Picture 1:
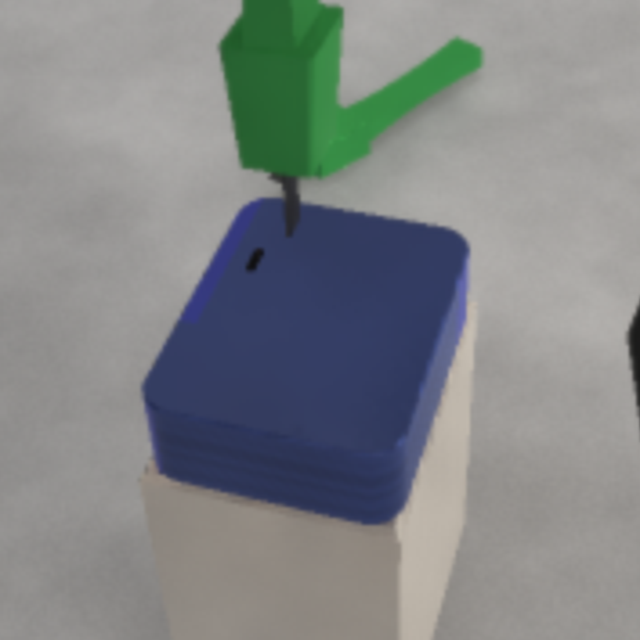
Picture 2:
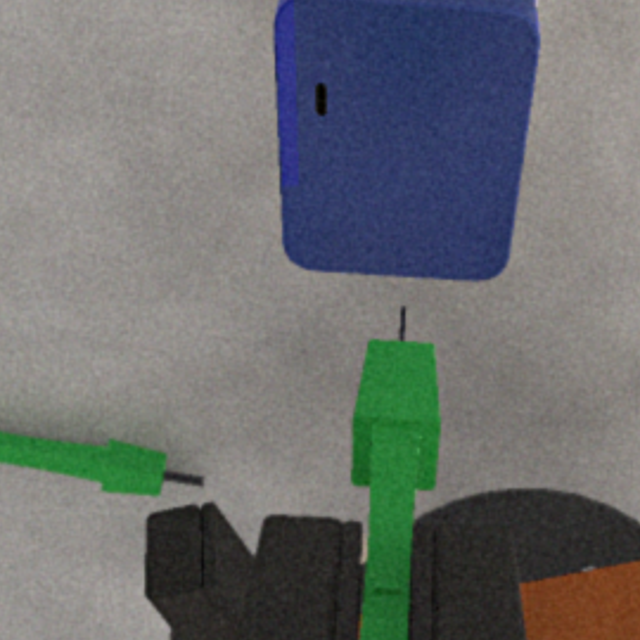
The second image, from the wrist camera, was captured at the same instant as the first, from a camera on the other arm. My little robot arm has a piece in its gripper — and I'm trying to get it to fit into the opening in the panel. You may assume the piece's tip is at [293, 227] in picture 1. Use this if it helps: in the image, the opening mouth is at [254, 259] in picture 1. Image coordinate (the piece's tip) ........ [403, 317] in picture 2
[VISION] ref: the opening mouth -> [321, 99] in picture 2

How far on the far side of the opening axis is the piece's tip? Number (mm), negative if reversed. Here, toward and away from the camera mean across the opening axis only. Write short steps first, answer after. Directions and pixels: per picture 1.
Picture 1: tip at [293, 227], opening at [254, 259]
Picture 2: tip at [403, 317], opening at [321, 99]
Let g be the gap along the axis, d the offset away from picture 1's camera, and s the offset to the right in picture 1
s ≈ 5.0 mm
In picture 1 it looks 3.2 mm out along the axis: 0.74 g + 0.67 d - 0.01 s = 3.2
In picture 2 it looks 24.1 mm out along the axis: 0.52 g - 0.74 d - 0.43 s = 24.1
Solving: g = 22.3 mm, d = -19.8 mm
So: -19.8
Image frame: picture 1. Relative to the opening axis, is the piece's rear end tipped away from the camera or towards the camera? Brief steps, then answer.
If it were straight, the piece would be seen about 49° from end-on
It's seen about 52° from end-on
Its rear end leans 52 - 49 = 3° away from the camera, so its tip points towards the camera
So: Away
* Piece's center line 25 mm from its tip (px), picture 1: [282, 30]
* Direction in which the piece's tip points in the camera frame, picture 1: [0.02, 0.79, 0.61]
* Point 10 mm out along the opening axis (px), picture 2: [315, 143]
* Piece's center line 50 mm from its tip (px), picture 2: [384, 626]
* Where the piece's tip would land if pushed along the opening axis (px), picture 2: [408, 212]
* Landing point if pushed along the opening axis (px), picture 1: [302, 363]
